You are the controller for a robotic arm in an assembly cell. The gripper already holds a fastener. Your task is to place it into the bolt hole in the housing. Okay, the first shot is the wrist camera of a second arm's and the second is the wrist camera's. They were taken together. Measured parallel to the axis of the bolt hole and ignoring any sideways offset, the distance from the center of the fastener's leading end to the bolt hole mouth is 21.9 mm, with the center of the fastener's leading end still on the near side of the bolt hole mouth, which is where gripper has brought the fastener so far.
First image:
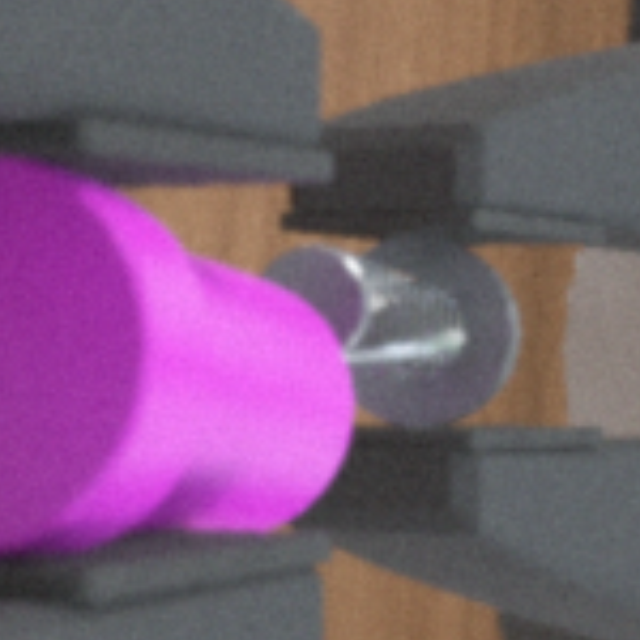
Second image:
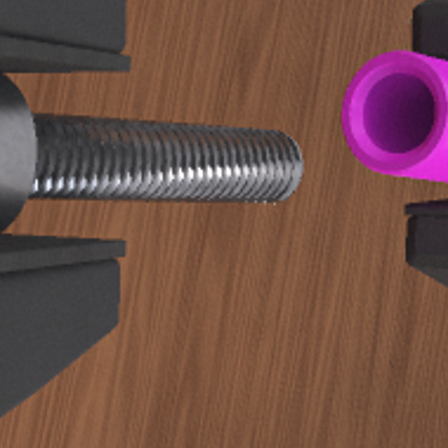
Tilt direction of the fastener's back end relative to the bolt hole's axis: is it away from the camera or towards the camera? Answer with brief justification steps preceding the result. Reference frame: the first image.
Tip at (309, 303)
30 mm back along its center line: (389, 324)
If it were straight, that would be at (415, 342)
The difference has a component of 29.4 px away from the camera
At about 12.97 px/mm, that's 29.4 / 12.97 = 2.3 mm
Its back end leans asin(2.3 / 30) = 4° that way, so its tip points towards the camera
=> away
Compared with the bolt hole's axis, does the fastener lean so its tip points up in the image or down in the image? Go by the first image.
down
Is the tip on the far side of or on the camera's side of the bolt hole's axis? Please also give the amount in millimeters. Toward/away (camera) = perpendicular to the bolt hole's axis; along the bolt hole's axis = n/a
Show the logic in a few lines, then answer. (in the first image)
The first image: tip at (309, 303), bolt hole at (228, 407)
The second image: tip at (274, 166), bolt hole at (393, 112)
Let g be the gap along the axis, d the offset away from the first image's camera, and s the offset downward in the first image
s ≈ -7.3 mm
In the first image it looks 3.8 mm out along the axis: 0.3 g - 0.95 d - 0.08 s = 3.8
In the second image it looks 10.9 mm out along the axis: 0.5 g + 0.79 d + 0.36 s = 10.9
Solving: g = 21.6 mm, d = 3.4 mm
=> 3.4 mm to the far side
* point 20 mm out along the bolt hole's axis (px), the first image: (319, 426)
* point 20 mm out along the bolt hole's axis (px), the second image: (300, 93)
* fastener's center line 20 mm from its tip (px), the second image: (148, 161)
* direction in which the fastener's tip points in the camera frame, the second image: [0.70, 0.04, 0.71]
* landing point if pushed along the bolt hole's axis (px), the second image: (378, 179)
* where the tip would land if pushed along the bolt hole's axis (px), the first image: (208, 266)
